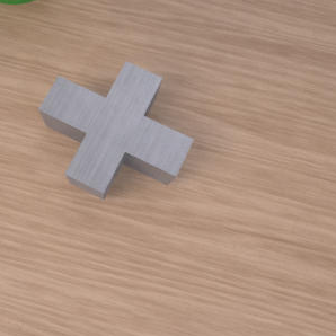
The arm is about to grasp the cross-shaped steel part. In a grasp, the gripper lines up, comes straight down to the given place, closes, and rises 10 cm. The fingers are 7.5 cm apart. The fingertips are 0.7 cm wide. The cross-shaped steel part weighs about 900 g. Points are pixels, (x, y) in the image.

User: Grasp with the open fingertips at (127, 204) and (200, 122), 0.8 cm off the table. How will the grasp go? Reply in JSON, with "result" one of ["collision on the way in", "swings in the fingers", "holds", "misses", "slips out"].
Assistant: {"result": "swings in the fingers"}
